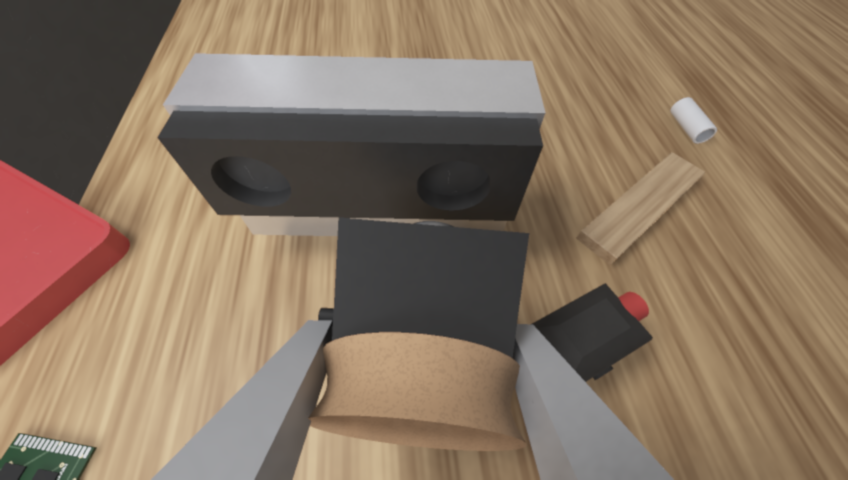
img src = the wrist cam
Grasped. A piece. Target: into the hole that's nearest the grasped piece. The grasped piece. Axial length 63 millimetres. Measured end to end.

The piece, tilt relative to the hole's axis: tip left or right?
Right
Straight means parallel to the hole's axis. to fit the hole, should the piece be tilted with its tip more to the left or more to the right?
left
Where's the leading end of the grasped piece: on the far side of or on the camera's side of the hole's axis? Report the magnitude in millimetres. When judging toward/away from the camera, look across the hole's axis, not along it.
Camera's side, 1 mm
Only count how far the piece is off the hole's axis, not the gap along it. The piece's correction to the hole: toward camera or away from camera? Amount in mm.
Away from camera, 1 mm.
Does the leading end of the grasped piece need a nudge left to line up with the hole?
No
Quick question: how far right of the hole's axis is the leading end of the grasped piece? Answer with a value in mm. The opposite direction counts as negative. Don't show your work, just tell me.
-8
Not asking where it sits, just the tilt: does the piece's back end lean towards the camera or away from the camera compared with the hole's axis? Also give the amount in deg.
Towards, 2°
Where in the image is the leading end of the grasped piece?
(432, 241)
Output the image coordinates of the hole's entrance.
(453, 187)
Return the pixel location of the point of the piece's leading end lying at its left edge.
(398, 240)
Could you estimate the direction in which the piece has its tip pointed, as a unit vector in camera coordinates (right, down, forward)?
[0.09, -0.82, 0.56]
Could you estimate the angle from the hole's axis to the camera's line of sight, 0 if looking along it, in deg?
49°
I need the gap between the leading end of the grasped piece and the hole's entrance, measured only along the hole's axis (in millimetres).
27 mm
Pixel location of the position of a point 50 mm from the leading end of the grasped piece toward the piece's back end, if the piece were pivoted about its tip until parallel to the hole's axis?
(432, 387)
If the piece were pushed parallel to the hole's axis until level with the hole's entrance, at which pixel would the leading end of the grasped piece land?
(432, 186)
